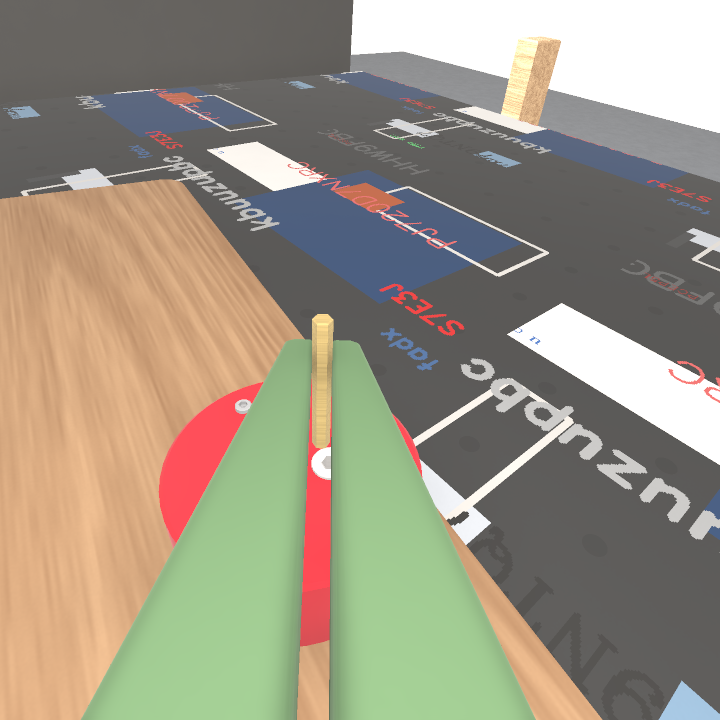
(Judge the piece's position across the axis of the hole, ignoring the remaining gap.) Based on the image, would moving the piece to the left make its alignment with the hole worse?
Yes
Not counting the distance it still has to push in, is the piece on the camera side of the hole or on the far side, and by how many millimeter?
On the camera side, 2 mm.
